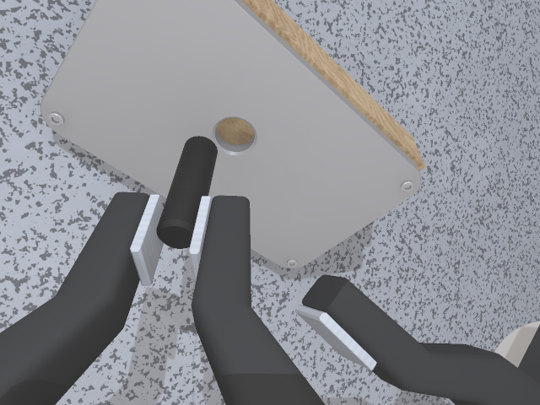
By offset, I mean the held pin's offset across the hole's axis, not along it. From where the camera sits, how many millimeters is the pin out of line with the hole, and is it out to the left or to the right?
8 mm, to the left
